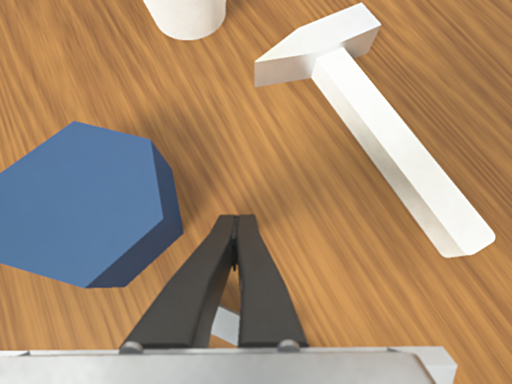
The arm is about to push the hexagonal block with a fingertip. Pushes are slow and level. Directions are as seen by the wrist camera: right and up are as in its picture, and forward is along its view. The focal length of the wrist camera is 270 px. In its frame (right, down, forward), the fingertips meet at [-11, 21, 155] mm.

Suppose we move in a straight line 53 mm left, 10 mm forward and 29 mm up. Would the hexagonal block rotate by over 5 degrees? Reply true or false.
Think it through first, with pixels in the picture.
The push goes from [237, 228] to [151, 178].
In the picture, it goes mostly left.
The center of mass is at [100, 206]. Projected to the push's height, it's at [106, 209].
The push's line passes above the center of mass.
Pushing left, above the center of mass, turns it counterclockwise.
Answer: true

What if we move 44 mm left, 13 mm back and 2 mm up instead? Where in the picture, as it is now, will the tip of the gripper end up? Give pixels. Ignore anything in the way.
[151, 228]
